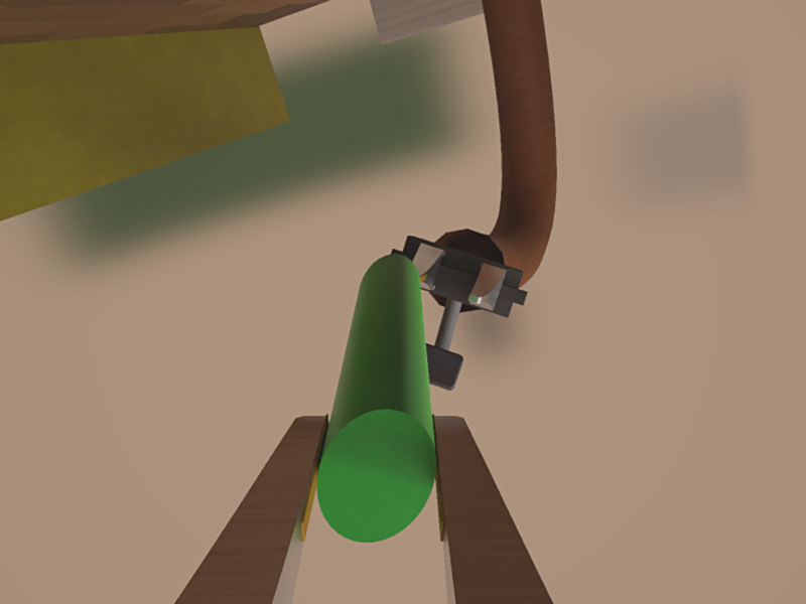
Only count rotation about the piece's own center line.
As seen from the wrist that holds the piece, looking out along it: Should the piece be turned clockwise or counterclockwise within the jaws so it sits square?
Counterclockwise

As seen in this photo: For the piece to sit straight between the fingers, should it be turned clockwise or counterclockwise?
Counterclockwise
